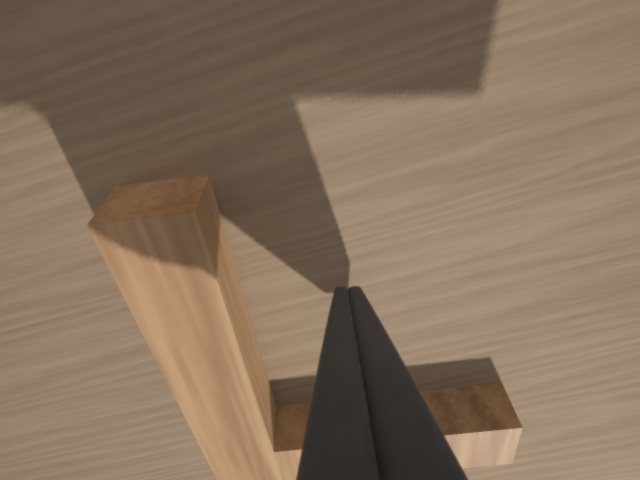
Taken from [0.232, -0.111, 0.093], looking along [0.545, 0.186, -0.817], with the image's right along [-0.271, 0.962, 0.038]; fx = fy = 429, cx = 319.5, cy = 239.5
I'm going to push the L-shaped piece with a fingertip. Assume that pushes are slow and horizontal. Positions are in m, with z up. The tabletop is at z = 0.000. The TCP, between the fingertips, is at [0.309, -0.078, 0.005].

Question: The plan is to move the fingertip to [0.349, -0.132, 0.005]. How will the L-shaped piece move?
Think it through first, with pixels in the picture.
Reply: The push goes from [347, 300] to [140, 363].
In the picture, it goes mostly left.
The center of mass is at [297, 397]. Projected to the push's height, it's at [297, 386].
The push's line passes above the center of mass.
Pushing left, above the center of mass, turns it counterclockwise.
Answer: It slides, and turns counterclockwise by about 30° (seen from above).
